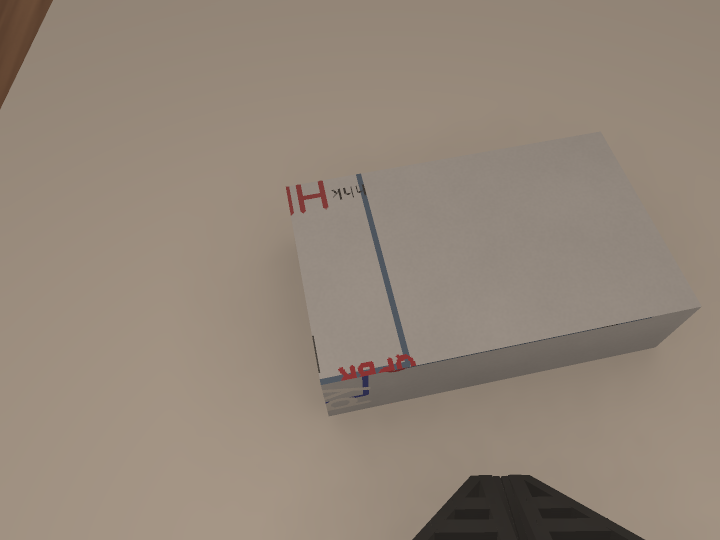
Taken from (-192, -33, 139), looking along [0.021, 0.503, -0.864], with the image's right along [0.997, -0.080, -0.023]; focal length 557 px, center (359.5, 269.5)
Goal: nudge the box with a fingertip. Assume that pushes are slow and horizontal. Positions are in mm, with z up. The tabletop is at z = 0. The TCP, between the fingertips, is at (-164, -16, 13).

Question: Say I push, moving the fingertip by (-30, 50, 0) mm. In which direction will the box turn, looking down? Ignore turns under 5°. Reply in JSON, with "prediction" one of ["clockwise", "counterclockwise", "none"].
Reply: {"prediction": "clockwise"}

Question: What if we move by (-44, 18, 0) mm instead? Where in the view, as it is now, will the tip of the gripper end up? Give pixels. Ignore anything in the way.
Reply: (289, 423)

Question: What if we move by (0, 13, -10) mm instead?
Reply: (479, 437)

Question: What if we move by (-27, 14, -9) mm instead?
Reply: (366, 441)
